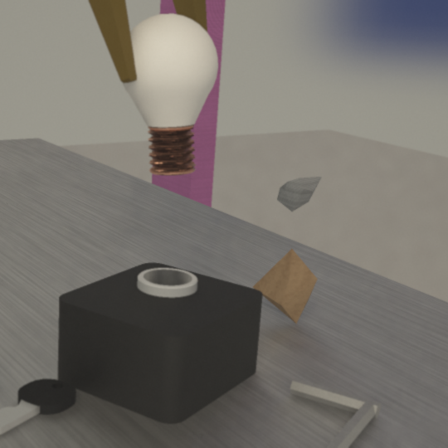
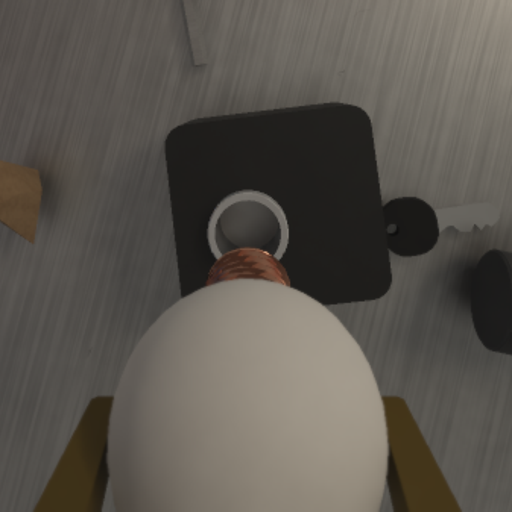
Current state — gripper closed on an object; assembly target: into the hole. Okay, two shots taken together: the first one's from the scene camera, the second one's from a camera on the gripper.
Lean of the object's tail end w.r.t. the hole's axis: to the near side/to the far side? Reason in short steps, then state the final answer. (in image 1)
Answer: If it were straight, the object would be seen about 78° from end-on
It's seen about 80° from end-on
Its tail end leans 80 - 78 = 2° to the far side, so its leading end points to the near side
Final answer: Far side

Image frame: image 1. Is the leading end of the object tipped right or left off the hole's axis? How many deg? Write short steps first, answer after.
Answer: Leading end at (172, 171)
50 mm back along its center line: (167, 28)
If it were straight, that would be at (180, 28)
The difference has a component of 13.5 px left
At about 2.91 px/mm, that's 13.5 / 2.91 = 4.6 mm
Its tail end leans asin(4.6 / 50) = 5° that way, so its leading end points right
Final answer: 5° right
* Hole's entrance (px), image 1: (167, 277)
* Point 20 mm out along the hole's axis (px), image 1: (170, 225)
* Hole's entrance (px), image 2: (247, 233)
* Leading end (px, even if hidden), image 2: (247, 286)
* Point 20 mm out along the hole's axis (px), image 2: (245, 256)
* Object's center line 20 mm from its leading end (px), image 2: (247, 344)
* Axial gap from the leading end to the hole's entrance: 40.4 mm
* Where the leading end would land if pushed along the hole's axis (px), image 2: (252, 231)
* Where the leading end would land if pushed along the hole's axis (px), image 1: (166, 278)

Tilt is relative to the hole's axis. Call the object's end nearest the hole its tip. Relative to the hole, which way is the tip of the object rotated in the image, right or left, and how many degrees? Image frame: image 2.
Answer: Left, 2 degrees

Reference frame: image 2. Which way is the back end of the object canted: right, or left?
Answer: It's canted right.
